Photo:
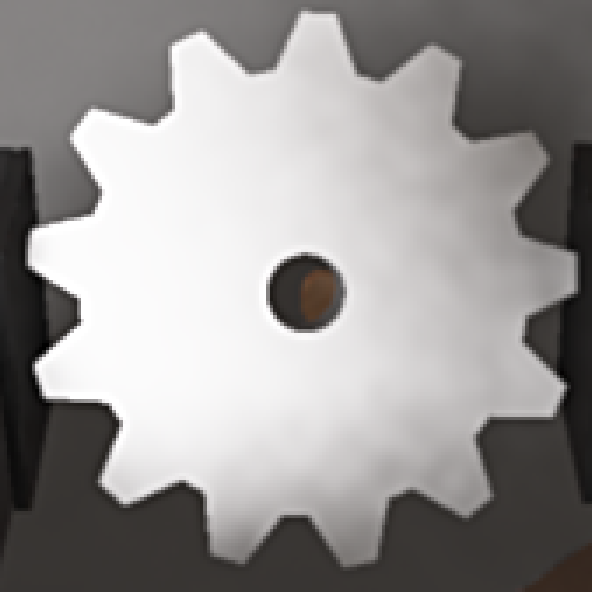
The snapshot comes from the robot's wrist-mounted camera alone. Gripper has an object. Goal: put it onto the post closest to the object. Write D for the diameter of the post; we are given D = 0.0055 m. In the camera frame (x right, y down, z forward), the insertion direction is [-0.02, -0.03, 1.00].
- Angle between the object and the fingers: 29.1°
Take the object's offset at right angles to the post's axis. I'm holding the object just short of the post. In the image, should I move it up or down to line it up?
down
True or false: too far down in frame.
False
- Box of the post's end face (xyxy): [301, 275, 356, 330]
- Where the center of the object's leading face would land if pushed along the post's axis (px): [299, 281]
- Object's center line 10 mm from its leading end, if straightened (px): [298, 289]
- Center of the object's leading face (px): [298, 286]
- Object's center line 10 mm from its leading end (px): [303, 291]
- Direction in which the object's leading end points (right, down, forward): [-0.05, -0.04, 1.00]
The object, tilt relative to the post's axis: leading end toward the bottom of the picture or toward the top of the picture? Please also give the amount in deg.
0.8° up
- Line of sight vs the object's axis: 2.8°
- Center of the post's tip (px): [328, 302]
